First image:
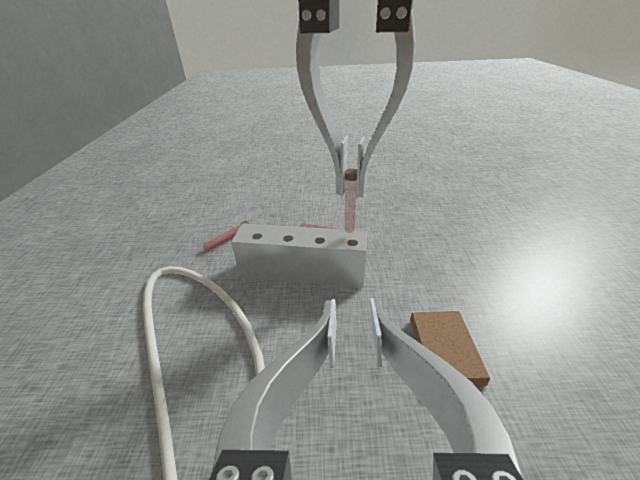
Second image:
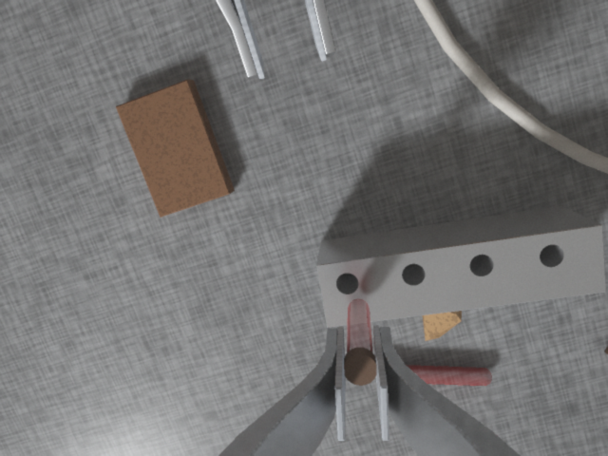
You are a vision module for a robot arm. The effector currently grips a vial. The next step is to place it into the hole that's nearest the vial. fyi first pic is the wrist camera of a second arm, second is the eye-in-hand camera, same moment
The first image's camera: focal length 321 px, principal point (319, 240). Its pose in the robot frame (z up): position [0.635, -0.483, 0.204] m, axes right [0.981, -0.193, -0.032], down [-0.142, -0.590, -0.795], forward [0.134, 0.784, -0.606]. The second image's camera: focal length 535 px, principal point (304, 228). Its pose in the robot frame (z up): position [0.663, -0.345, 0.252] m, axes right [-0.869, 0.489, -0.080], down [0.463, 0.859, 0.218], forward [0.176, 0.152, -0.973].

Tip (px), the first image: (349, 232)
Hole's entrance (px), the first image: (352, 242)
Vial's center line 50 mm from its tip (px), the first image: (351, 177)
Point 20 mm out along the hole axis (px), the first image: (353, 222)
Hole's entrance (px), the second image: (347, 283)
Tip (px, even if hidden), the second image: (358, 305)
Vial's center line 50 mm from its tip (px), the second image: (360, 363)
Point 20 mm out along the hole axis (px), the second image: (347, 300)
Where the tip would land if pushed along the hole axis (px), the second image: (358, 302)
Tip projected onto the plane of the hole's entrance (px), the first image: (349, 236)

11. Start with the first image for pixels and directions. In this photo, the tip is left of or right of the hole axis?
Left

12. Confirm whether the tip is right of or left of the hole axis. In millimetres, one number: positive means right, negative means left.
-2.8

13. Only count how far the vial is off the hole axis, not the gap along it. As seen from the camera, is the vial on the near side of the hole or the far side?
far

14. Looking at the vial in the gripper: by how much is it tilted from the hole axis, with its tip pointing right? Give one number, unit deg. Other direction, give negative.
0

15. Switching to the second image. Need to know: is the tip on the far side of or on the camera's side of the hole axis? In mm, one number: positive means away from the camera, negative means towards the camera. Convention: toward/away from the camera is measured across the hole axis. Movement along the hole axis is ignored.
8.0

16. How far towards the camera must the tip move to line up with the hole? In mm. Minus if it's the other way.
8.0
